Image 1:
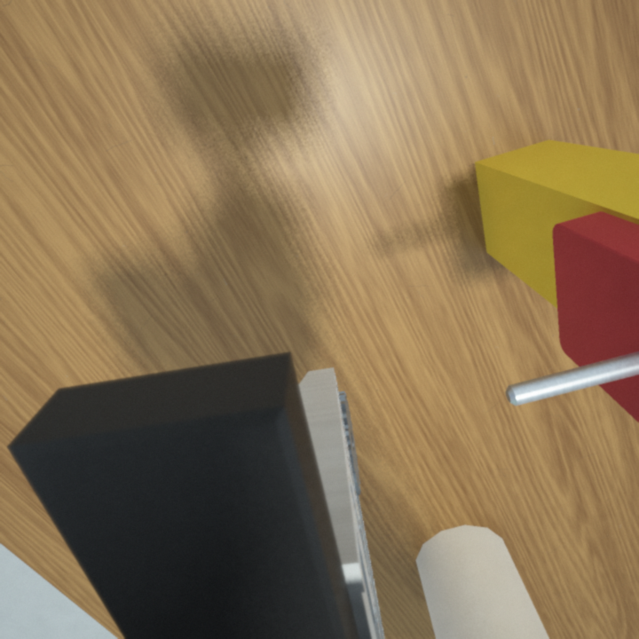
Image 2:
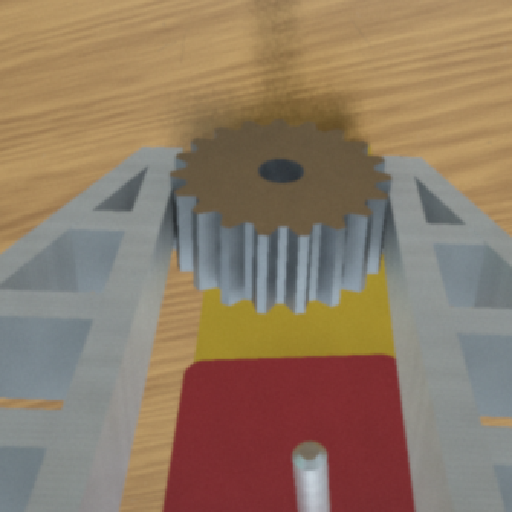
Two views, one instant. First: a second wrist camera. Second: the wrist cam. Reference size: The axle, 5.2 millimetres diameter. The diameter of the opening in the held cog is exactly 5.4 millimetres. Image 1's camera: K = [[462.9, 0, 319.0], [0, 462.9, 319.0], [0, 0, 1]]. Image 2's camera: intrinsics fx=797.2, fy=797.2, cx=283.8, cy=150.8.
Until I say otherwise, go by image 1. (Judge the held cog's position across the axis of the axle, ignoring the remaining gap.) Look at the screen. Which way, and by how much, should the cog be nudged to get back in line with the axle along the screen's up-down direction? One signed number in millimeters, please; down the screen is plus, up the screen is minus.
-1.1 mm
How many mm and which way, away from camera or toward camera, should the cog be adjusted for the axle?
1.5 mm toward the camera.
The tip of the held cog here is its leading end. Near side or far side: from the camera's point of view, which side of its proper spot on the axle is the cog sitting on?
Far side
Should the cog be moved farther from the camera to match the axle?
No
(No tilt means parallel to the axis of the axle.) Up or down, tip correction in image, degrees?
Up 6°
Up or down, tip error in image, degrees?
Down 6°
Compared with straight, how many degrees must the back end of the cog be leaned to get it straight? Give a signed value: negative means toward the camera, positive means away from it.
+2°
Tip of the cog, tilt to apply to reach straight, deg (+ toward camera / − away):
2°
